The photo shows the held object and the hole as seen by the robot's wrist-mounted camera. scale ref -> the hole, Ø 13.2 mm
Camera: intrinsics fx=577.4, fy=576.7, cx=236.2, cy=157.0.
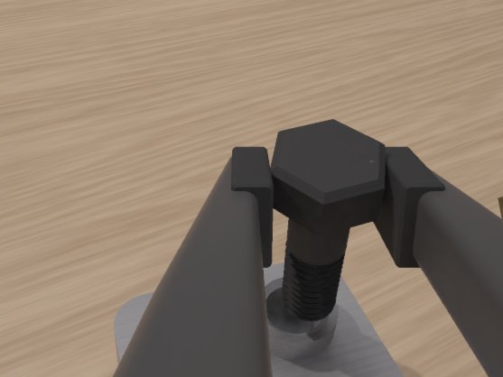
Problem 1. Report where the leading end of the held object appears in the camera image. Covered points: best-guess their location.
[308, 299]
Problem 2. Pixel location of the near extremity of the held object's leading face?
[303, 321]
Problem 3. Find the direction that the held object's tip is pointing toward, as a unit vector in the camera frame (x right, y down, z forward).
[0.00, 0.74, 0.67]
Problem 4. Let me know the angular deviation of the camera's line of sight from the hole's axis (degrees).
39
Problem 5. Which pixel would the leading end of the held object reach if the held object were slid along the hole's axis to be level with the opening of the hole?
[305, 313]
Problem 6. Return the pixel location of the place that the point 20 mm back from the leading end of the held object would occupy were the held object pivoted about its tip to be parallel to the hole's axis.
[321, 233]
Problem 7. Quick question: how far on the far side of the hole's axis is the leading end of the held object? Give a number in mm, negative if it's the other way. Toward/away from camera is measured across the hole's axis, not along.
-2
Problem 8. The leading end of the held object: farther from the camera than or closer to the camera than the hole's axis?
Closer
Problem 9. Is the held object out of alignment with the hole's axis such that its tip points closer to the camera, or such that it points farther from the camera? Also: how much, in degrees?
5 deg farther
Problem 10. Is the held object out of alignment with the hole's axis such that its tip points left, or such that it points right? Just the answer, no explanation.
Right
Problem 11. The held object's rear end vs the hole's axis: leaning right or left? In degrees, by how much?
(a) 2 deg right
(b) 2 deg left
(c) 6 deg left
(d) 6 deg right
b
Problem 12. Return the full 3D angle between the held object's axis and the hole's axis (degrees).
6
